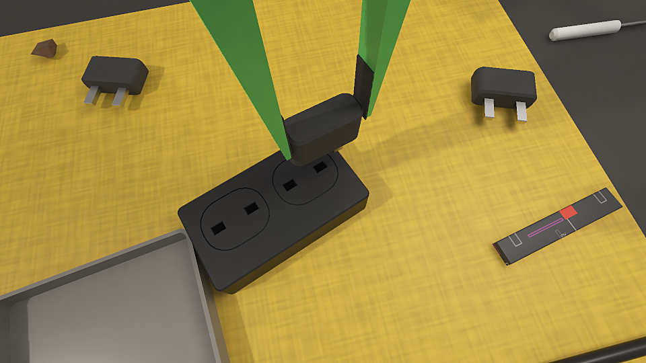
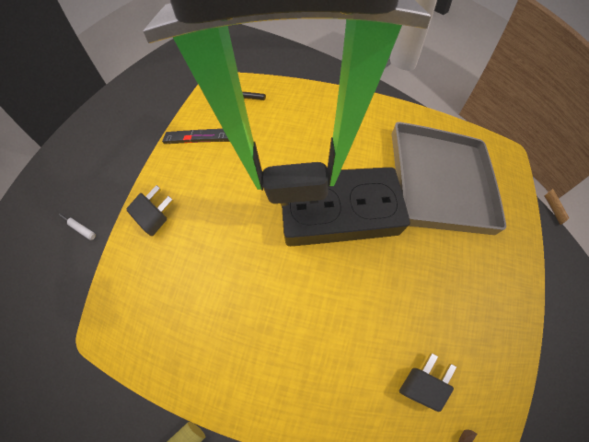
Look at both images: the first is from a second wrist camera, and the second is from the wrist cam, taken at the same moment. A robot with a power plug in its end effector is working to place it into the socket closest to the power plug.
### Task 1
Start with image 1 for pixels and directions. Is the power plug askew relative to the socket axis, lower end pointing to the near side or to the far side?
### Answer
near side
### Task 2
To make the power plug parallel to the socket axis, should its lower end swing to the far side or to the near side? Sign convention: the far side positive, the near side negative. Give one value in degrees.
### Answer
2
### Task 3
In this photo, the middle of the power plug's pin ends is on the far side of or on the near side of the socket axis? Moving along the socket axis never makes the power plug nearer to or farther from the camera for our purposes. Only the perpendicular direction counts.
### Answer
far side
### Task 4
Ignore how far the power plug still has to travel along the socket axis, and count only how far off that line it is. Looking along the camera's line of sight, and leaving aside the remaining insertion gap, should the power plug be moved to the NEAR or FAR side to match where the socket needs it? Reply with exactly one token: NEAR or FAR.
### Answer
NEAR
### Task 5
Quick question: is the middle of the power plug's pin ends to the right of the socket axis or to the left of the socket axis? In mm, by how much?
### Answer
11 mm right
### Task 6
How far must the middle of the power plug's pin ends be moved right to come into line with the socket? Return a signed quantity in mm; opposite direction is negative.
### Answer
-11
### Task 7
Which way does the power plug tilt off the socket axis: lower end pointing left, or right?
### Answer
left
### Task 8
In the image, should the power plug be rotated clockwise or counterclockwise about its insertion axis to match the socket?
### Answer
counterclockwise
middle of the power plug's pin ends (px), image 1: (320, 156)
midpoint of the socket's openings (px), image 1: (305, 175)
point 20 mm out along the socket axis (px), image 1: (302, 161)
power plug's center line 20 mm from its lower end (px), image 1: (321, 138)
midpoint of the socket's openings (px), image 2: (315, 205)
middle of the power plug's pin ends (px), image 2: (299, 202)
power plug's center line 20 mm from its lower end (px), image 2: (297, 189)
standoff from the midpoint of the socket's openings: 10 mm
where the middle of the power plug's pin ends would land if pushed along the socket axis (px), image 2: (299, 208)
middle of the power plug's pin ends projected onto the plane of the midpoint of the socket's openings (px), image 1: (321, 163)
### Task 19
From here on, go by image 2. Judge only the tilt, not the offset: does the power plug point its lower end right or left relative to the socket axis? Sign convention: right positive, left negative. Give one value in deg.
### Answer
4
